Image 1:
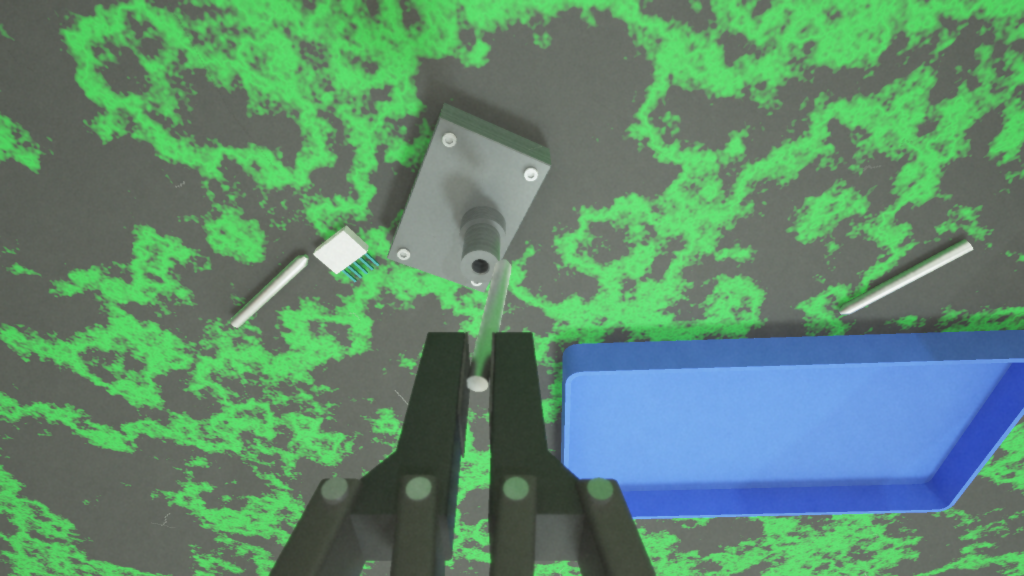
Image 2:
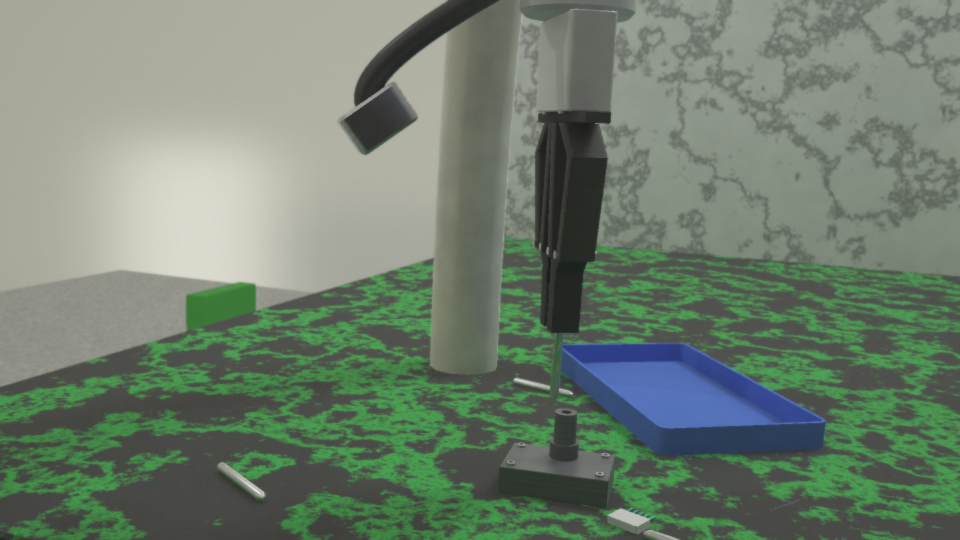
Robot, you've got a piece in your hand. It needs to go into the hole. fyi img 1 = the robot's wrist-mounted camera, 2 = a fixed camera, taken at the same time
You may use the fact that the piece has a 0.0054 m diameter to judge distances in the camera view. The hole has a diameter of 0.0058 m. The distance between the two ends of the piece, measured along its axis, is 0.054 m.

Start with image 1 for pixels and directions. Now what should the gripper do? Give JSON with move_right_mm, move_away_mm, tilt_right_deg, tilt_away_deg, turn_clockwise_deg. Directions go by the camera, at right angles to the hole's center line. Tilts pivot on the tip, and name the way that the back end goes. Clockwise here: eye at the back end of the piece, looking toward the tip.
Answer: {"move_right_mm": -8.0, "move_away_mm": 6.2, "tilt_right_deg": 6, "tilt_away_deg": 0, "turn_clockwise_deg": 0}
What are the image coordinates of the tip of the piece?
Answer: [504, 261]
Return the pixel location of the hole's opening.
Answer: [480, 267]
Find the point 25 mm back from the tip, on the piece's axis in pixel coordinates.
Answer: [493, 309]
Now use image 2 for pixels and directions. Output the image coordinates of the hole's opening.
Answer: [566, 411]
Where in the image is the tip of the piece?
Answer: [553, 399]
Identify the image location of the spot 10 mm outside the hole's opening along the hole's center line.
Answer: [567, 395]
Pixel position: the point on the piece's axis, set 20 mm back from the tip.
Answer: [556, 367]
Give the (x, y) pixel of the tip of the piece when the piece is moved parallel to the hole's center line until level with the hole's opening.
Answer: [553, 407]
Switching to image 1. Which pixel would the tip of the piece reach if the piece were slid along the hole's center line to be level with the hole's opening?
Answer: [504, 253]
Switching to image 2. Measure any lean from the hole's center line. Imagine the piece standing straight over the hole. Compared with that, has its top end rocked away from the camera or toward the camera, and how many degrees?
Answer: Toward the camera, 6 degrees.
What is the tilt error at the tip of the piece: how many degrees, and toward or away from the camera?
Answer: 6° away from the camera
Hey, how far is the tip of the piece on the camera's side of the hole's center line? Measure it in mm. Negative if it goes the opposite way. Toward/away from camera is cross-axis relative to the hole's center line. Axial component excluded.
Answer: -6.4
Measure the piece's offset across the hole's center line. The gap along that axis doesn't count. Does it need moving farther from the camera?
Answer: No.
